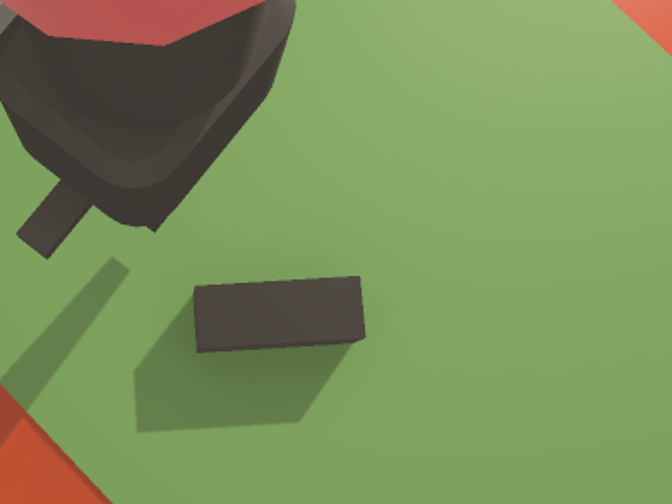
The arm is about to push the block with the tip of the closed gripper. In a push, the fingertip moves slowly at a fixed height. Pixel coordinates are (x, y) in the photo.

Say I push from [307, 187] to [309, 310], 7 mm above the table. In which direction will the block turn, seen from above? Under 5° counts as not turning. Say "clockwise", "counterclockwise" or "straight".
clockwise
